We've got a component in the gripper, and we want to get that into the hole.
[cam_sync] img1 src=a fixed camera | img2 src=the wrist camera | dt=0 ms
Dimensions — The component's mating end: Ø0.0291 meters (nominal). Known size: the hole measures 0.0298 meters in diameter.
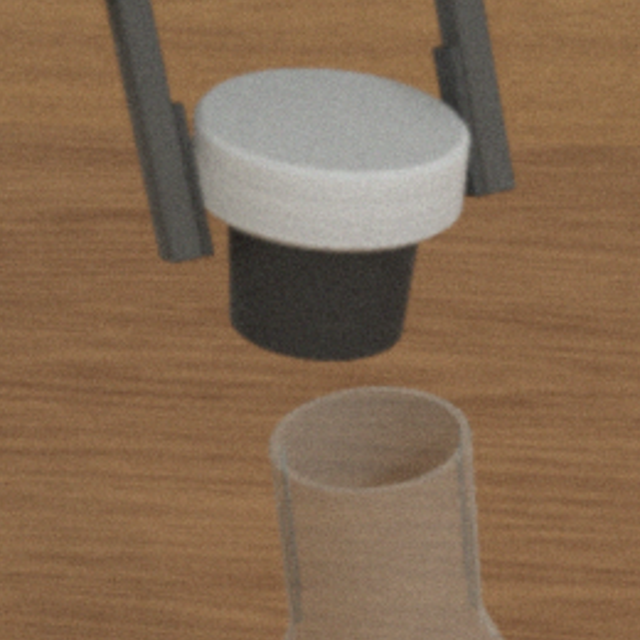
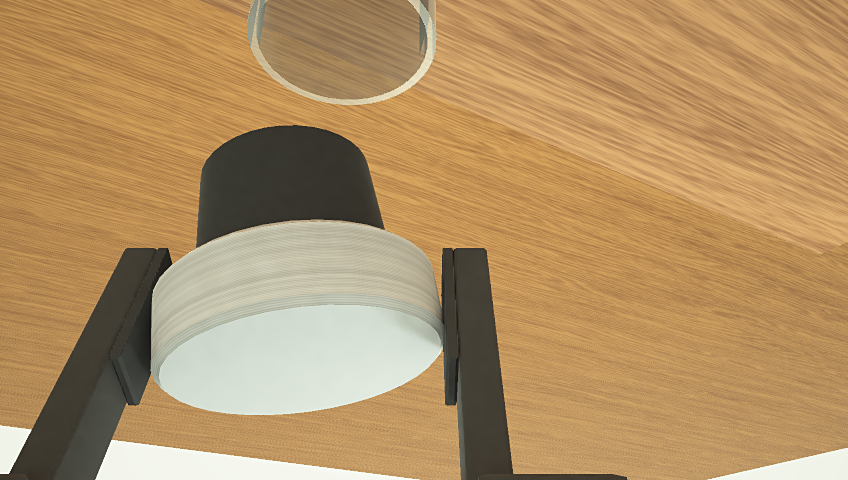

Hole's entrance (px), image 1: (369, 438)
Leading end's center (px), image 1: (316, 322)
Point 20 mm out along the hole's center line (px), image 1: (359, 328)
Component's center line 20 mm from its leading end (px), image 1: (326, 200)
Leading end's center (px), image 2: (286, 179)
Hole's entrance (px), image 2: (342, 42)
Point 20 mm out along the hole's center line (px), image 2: (335, 132)
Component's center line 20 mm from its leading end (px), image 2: (297, 287)
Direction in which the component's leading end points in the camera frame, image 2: [-0.17, -0.85, 0.50]
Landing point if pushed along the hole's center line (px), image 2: (299, 63)
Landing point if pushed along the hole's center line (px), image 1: (331, 465)
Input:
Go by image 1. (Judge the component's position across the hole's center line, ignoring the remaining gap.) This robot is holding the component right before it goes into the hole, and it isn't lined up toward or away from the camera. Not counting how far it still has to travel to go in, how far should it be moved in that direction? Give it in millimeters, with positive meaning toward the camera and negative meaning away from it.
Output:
-7 mm
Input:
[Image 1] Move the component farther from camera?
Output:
Yes
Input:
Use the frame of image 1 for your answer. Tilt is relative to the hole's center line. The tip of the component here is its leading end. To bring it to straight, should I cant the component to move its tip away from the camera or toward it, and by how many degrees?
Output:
Tip away from the camera, 2.9°
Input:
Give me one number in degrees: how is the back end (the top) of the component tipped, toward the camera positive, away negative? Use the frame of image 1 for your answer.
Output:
-2.9°
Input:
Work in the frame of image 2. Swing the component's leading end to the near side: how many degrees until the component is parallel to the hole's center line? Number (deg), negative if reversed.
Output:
2.1
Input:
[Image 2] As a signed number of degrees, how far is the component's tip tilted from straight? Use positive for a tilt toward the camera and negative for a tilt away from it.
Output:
-2.1°
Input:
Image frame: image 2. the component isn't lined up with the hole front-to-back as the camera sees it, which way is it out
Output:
back, away from the camera
